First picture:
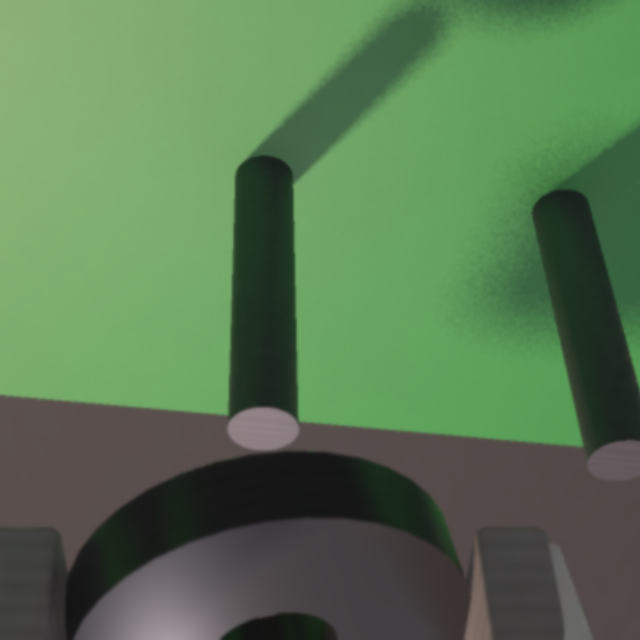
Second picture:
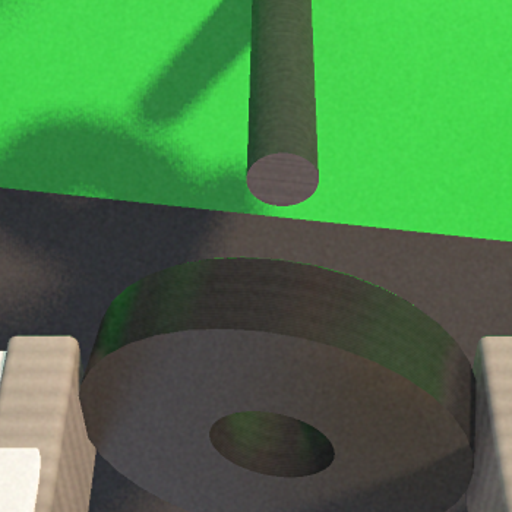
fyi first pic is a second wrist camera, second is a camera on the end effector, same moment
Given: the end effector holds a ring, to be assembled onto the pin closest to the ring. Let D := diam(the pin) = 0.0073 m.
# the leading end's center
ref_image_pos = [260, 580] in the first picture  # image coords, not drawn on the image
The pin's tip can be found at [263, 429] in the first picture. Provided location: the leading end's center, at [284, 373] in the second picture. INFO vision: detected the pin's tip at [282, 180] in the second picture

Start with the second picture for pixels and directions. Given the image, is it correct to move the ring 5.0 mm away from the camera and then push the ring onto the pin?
No. That move goes the wrong way. Swing the ring's rear end 9° right and 6° toward the camera, pivoting on its leading end. Move the ring 5.0 mm toward the camera. Then slide it straight on.
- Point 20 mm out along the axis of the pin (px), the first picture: [262, 611]
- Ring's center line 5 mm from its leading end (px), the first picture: [270, 630]
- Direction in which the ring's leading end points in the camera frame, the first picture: [-0.16, -0.62, 0.77]
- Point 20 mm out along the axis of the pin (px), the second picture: [283, 338]
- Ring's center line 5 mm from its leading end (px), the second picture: [275, 424]
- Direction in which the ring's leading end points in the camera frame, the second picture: [0.16, -0.68, 0.71]
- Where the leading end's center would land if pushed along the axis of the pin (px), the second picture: [283, 216]
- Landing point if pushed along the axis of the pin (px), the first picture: [261, 399]
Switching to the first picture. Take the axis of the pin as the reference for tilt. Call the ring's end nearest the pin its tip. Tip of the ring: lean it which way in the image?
Right
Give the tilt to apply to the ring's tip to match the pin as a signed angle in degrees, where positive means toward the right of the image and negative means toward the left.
+9°
